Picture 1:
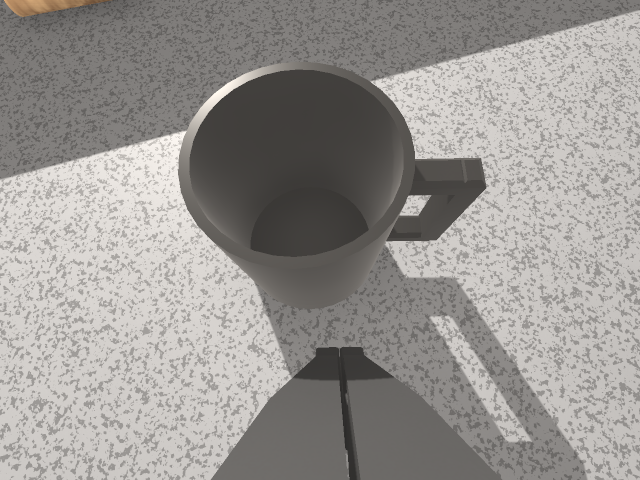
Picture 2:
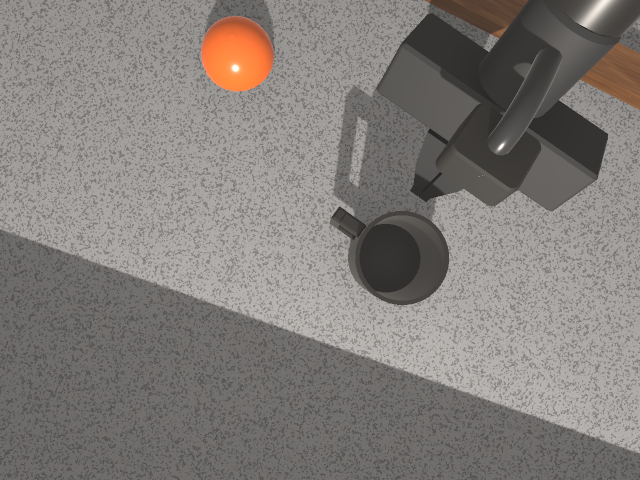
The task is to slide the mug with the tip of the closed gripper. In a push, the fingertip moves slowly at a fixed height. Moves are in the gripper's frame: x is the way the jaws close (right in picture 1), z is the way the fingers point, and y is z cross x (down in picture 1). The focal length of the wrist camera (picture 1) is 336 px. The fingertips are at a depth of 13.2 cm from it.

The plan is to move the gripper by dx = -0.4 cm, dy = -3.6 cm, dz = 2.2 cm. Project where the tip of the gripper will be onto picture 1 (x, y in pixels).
(327, 261)

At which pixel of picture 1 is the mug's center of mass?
(319, 216)

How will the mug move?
It slides along with almost no turn.
